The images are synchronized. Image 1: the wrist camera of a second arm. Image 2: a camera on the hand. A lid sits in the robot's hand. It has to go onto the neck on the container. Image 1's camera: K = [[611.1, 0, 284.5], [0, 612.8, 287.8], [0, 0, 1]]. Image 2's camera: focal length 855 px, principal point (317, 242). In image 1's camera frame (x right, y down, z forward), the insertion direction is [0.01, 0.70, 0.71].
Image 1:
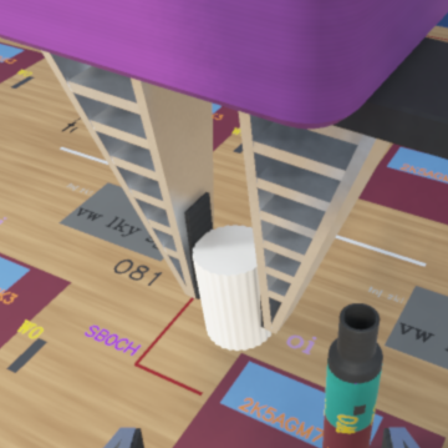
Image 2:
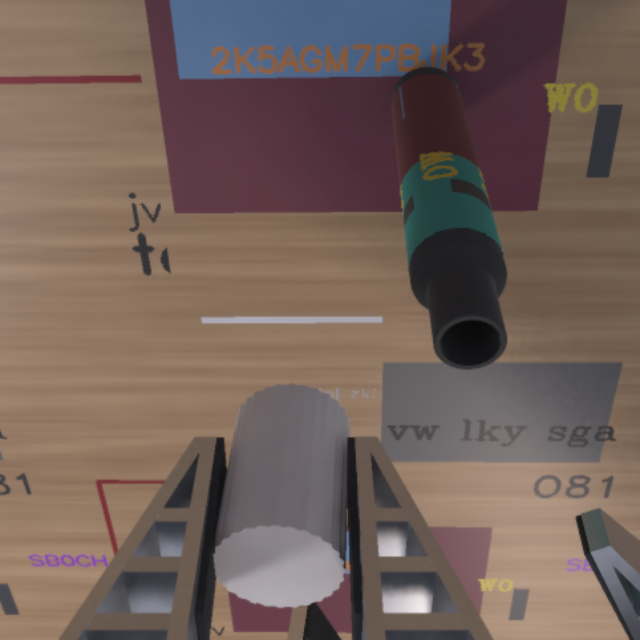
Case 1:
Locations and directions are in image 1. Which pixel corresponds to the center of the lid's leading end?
(241, 324)
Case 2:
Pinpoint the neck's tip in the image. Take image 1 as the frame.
(359, 317)
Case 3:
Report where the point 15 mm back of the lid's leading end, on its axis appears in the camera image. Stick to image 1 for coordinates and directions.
(235, 281)
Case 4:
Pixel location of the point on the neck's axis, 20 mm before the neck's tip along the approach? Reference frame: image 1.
(365, 259)
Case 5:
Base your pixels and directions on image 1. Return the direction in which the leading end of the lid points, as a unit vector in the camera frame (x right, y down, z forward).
[0.04, 0.71, 0.70]
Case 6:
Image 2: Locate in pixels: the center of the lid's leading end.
(293, 425)
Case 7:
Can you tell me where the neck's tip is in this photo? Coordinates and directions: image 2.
(470, 343)
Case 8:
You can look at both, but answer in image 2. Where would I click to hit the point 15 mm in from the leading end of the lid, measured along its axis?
(284, 504)
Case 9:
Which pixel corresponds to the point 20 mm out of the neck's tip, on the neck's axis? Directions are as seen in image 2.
(490, 450)
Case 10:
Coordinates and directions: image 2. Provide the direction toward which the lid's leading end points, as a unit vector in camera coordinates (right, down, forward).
[0.05, -0.56, 0.82]
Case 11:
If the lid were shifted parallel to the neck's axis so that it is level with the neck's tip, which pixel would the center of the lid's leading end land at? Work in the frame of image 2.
(293, 423)
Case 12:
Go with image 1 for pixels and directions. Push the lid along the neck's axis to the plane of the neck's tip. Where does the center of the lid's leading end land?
(241, 325)
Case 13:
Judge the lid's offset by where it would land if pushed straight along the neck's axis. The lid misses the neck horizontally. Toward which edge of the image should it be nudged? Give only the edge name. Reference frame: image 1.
right
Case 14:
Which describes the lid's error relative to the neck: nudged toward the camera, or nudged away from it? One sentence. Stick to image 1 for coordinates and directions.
It's nudged toward the camera.
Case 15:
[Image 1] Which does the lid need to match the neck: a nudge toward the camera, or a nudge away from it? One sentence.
It needs a nudge away from the camera.
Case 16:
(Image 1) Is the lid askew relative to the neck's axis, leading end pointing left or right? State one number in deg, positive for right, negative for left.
+1
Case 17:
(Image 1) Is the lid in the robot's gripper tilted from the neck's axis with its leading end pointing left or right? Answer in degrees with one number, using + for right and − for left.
+1
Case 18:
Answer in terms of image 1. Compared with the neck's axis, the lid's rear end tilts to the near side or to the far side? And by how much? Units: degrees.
1° to the far side
